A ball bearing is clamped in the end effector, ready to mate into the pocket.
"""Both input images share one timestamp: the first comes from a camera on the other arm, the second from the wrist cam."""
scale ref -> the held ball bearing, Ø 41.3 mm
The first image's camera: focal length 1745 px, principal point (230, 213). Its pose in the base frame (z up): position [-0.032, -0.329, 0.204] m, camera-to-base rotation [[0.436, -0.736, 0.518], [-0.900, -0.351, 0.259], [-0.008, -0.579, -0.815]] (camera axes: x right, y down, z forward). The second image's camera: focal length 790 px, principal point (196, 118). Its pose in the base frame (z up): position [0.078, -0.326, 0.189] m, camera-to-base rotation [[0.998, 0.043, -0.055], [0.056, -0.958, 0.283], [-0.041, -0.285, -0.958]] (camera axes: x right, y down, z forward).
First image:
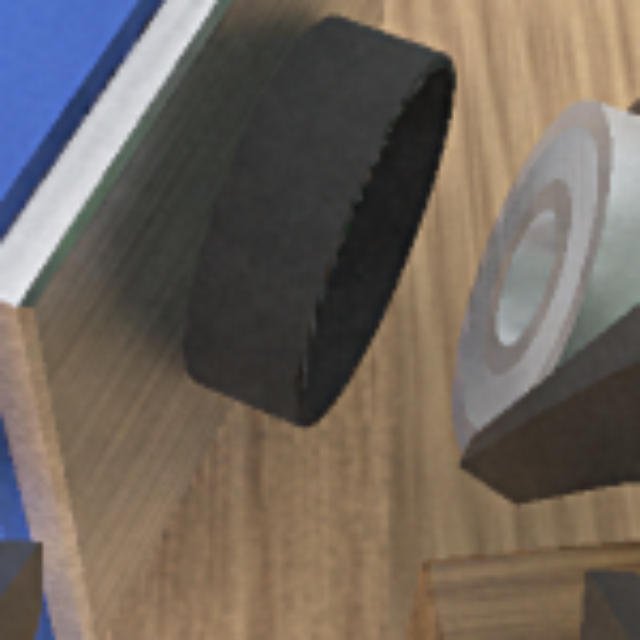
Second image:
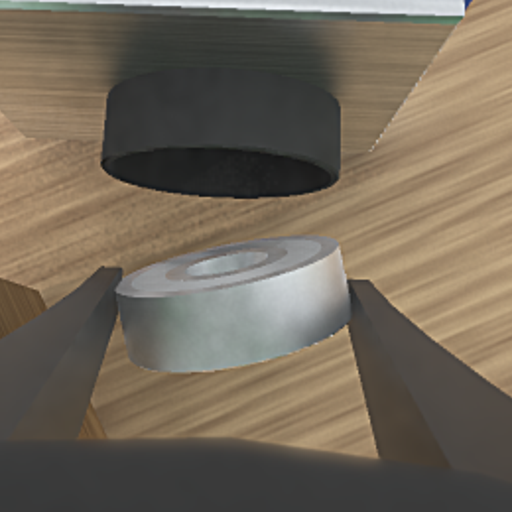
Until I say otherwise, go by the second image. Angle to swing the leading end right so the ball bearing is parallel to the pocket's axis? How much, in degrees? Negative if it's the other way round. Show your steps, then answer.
Leading end at (226, 263)
10 mm back along its center line: (236, 317)
If it were straight, that would be at (223, 319)
The difference has a component of 13.7 px right
At about 5.56 px/mm, that's 13.7 / 5.56 = 2.5 mm
Its tail end leans asin(2.5 / 10) = 14° that way, so its leading end points left
Answer: +14
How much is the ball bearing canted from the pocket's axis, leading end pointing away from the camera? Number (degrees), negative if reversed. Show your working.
If it were straight, the ball bearing would be seen about 84° from end-on
It's seen about 101° from end-on
Its tail end leans 101 - 84 = 17° farther from the camera, so its leading end points closer to the camera
Answer: -17
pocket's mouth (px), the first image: (381, 243)
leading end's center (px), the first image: (526, 277)
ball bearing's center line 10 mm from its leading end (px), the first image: (609, 305)
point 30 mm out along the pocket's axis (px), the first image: (637, 342)
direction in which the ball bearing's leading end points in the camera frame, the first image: [-0.94, -0.31, -0.12]
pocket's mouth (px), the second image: (219, 176)
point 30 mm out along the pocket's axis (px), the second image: (211, 340)
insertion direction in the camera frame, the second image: [0.06, -0.96, 0.28]
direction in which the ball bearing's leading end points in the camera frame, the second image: [-0.20, -0.98, 0.00]
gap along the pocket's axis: 16.4 mm
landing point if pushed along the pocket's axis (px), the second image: (230, 175)
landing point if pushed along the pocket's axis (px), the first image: (388, 224)
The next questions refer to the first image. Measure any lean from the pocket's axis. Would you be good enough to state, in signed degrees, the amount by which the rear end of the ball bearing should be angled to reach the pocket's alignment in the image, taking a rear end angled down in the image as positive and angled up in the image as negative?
+2°
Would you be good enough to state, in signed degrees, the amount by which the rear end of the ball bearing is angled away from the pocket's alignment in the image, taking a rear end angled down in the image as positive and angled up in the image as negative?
-2°
